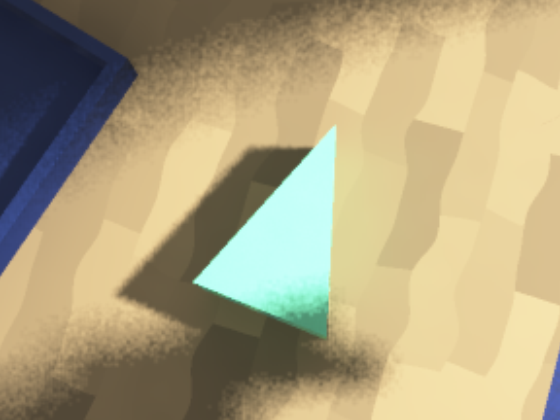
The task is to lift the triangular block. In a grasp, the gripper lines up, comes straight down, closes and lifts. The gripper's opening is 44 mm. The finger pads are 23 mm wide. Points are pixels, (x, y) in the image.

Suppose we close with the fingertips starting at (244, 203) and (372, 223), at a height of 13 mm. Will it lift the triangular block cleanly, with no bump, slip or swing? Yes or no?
Yes
